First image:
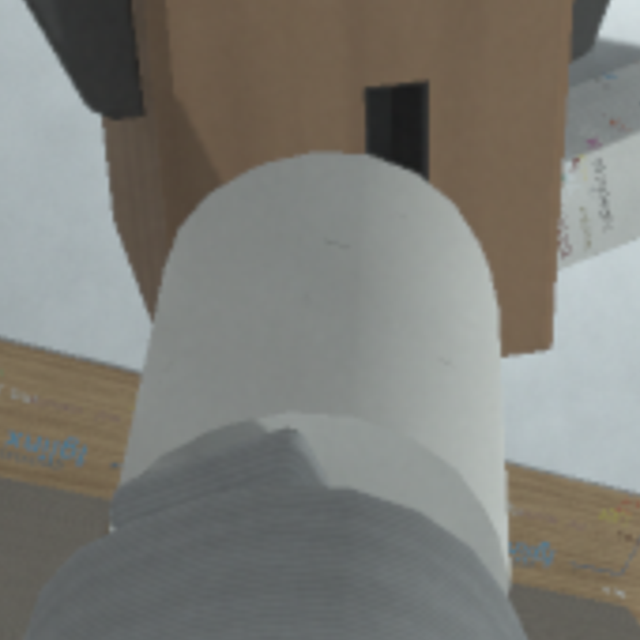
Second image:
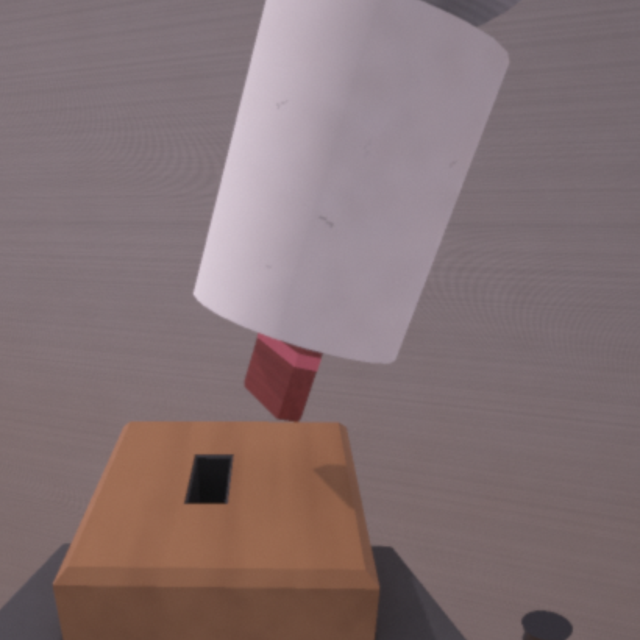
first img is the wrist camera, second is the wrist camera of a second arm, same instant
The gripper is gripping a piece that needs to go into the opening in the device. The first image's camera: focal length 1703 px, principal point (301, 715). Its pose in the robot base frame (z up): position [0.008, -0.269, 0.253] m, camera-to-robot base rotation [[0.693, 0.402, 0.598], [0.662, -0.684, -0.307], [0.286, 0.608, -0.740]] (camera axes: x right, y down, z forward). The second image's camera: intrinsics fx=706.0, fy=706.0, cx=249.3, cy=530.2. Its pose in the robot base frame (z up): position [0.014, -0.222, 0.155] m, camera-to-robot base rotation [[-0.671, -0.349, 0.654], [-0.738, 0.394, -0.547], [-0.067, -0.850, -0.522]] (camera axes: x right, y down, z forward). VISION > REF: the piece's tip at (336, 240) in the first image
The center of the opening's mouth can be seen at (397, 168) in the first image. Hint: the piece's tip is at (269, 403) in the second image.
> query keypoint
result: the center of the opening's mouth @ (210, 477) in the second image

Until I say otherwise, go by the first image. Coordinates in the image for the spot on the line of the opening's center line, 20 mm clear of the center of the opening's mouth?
(462, 257)

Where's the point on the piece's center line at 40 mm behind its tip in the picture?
(312, 536)

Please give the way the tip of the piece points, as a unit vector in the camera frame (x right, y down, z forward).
[0.06, -0.72, 0.70]

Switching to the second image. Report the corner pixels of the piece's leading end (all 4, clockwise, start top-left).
(244, 386), (263, 390), (297, 422), (276, 419)

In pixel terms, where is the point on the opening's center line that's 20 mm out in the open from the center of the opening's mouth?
(204, 341)

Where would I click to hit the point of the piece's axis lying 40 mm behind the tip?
(372, 76)

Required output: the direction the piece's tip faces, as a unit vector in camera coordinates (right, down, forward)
[-0.28, 0.86, 0.43]

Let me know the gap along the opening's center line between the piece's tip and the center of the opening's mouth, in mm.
11 mm

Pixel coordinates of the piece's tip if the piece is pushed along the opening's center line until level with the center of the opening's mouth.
(269, 474)

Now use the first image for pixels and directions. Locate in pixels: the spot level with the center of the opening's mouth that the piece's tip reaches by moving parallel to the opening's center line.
(306, 192)

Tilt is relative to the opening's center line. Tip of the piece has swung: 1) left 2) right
2

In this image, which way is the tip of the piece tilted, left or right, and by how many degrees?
Right, 16.5 degrees

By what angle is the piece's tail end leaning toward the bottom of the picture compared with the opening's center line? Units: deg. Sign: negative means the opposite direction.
6.8

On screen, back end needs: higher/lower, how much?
Higher, 6.8°

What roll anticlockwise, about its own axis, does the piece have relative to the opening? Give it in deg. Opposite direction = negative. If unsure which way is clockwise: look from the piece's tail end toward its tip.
22.6

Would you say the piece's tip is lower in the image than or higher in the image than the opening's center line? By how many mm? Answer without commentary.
lower, 1 mm

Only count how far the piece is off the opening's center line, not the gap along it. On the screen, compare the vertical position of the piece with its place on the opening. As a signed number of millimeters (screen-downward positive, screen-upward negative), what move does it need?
-1 mm

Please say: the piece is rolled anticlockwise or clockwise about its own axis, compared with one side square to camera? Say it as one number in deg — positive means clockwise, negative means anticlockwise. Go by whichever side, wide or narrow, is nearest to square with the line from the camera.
-27.6

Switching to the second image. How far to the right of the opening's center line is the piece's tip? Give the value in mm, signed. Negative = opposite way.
9
